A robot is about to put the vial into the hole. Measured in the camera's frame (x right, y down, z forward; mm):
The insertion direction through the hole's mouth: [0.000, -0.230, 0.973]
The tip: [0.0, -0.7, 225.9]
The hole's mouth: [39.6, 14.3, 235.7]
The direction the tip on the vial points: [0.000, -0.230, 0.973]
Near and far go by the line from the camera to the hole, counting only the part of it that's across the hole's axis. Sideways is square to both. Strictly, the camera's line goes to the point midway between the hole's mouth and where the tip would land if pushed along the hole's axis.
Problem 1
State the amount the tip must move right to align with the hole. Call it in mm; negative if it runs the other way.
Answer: 32

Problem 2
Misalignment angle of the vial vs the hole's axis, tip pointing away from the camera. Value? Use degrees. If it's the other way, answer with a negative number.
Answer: 0

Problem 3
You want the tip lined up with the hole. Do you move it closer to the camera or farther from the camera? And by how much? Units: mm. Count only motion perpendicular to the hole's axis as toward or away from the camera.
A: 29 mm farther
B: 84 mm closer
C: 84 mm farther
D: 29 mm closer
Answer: A
